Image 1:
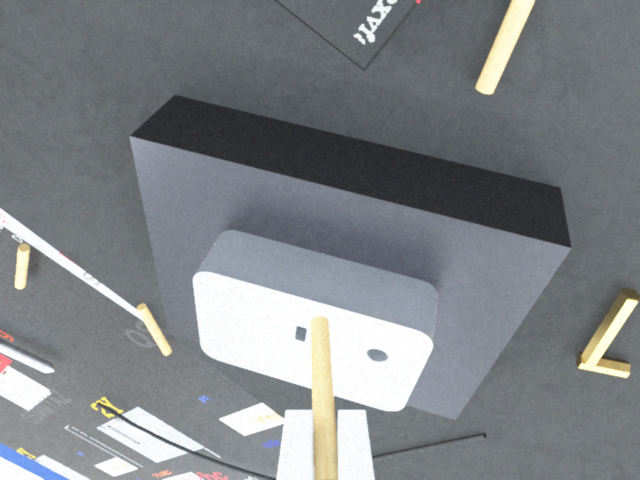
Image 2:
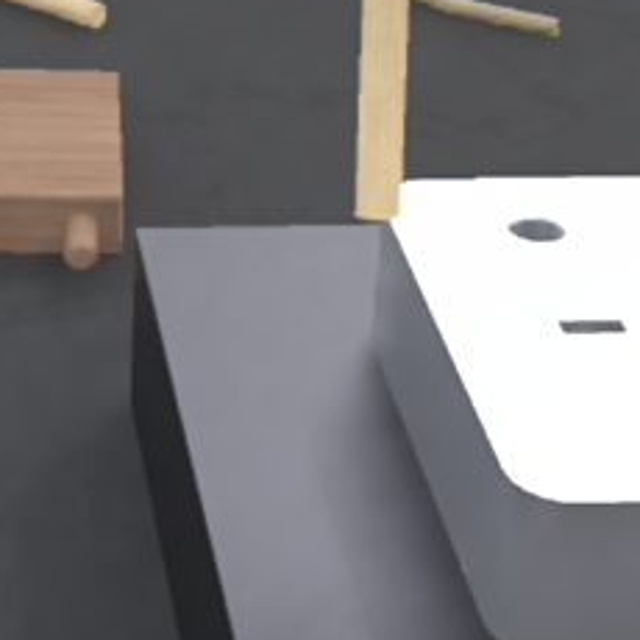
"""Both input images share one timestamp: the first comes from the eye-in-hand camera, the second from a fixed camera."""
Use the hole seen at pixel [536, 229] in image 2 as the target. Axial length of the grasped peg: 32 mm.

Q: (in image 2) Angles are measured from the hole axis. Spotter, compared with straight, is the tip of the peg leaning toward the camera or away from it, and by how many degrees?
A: Toward the camera, 17°

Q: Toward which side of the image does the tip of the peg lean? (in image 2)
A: Right

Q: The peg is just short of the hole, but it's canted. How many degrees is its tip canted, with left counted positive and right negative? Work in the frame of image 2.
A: -4°

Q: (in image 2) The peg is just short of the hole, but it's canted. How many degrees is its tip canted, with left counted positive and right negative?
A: -4°

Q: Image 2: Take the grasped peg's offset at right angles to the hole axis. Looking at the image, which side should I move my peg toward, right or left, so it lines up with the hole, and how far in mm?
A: Right, 15.1 mm

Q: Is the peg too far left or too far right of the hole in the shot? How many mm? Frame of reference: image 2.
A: Left, 15.1 mm

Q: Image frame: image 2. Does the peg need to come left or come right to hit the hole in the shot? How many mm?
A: Right, 15.1 mm

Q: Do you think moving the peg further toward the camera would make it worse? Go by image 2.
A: Yes

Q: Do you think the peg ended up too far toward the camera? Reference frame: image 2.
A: Yes
